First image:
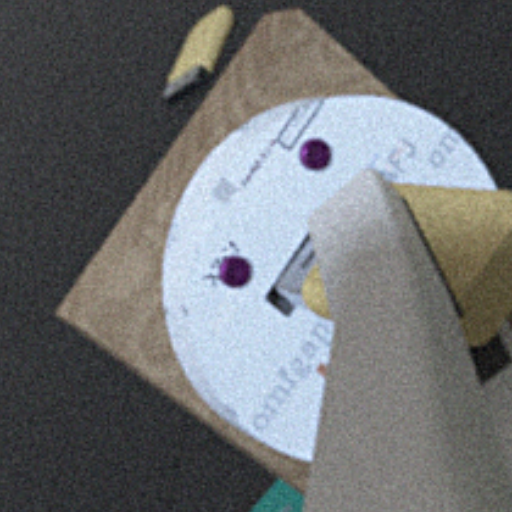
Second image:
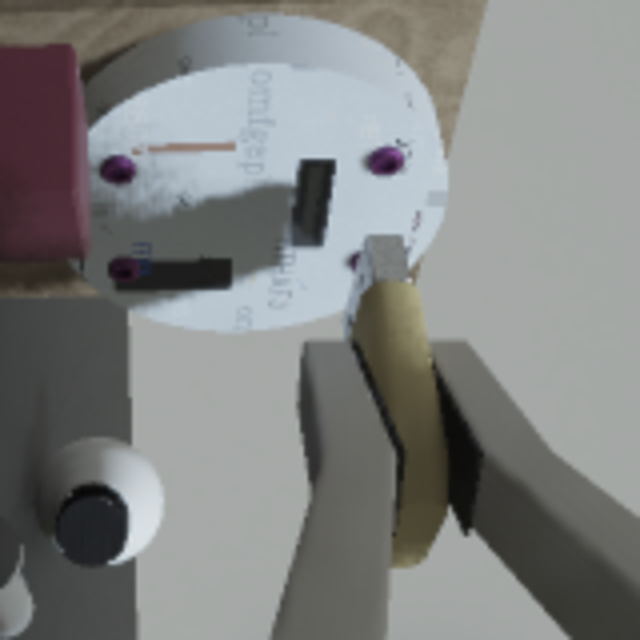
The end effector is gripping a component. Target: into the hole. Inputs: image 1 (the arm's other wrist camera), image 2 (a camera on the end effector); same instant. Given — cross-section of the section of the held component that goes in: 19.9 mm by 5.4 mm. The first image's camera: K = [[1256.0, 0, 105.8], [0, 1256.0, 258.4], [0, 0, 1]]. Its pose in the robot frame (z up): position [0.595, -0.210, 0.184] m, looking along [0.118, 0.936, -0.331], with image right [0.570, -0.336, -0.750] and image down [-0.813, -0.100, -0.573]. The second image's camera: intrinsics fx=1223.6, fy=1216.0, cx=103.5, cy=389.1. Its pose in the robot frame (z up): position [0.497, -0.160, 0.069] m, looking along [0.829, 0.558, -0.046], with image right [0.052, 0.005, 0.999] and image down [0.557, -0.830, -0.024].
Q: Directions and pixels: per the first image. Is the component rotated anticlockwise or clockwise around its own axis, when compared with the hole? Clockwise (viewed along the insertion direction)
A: clockwise
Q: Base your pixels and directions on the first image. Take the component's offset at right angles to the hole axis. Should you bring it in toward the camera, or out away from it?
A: Out away from it
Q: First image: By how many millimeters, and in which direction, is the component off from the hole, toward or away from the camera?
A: 6.8 mm toward the camera
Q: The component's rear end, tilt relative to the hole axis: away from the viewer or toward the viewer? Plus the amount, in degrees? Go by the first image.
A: 0 degrees
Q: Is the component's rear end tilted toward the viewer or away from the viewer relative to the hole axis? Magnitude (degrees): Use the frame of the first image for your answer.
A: 0 degrees
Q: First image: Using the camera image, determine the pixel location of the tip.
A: (325, 244)
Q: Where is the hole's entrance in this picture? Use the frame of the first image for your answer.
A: (310, 257)
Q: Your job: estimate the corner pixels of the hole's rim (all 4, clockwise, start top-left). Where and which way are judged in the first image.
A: (333, 196), (357, 216), (288, 318), (263, 298)
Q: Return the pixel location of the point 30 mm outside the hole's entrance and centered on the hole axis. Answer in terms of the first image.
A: (417, 278)
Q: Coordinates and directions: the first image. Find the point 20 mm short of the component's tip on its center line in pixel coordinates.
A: (400, 258)
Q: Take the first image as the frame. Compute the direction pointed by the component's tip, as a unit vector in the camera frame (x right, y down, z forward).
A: [-0.34, -0.10, 0.94]
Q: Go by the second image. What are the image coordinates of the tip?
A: (371, 279)
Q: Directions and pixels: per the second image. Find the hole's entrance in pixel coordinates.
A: (311, 205)
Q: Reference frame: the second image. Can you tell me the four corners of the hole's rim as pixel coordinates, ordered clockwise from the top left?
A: (298, 159), (337, 157), (323, 247), (288, 249)
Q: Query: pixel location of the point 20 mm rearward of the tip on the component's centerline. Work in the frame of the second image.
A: (388, 393)
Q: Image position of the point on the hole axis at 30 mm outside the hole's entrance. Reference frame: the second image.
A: (330, 365)
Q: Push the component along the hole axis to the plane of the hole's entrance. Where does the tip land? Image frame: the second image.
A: (359, 200)
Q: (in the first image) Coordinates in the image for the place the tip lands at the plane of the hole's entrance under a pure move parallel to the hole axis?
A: (276, 235)
